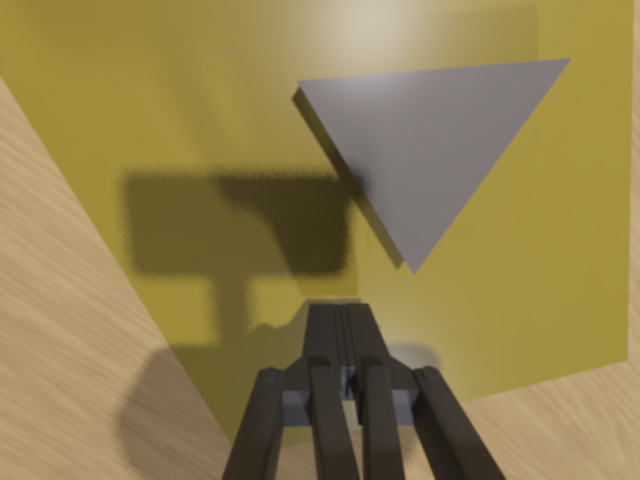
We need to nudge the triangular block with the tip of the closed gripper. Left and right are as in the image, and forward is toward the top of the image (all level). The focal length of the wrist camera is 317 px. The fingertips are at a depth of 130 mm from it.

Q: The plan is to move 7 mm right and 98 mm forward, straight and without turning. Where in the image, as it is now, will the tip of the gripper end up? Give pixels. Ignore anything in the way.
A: (368, 40)

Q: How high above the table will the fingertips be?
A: 10 mm

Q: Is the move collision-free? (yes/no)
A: no
